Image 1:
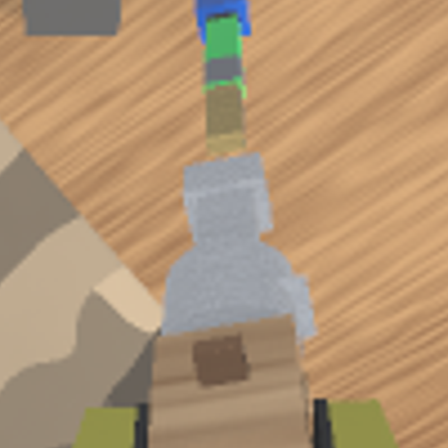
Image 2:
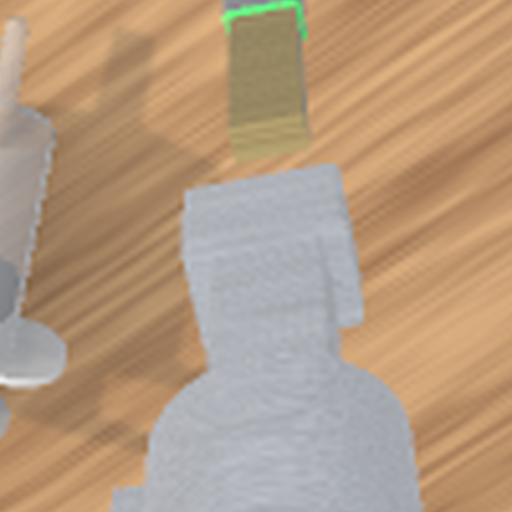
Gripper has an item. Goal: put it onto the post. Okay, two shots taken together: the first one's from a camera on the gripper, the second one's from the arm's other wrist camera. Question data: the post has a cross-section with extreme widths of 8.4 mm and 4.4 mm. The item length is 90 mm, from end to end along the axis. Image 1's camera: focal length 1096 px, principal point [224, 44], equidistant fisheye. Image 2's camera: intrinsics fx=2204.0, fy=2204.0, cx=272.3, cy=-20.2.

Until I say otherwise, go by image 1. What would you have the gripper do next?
It's lined up and straight, so slide it straight on.
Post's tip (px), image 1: [225, 143]
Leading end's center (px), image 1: [227, 184]
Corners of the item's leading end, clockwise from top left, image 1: [183, 165], [259, 151], [270, 202], [195, 216]
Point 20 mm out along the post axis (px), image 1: [226, 181]
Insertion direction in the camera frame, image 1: [-0.01, -0.30, 0.95]
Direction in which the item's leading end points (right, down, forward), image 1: [-0.01, -0.30, 0.95]
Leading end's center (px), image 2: [271, 226]
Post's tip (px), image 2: [269, 138]
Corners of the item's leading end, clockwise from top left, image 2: [182, 189], [338, 159], [359, 264], [206, 292]
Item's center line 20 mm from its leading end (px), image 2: [274, 325]
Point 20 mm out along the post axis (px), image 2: [272, 220]
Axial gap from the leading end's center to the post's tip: 21 mm
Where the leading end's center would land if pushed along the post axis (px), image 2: [268, 138]
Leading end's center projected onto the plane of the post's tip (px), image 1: [226, 143]
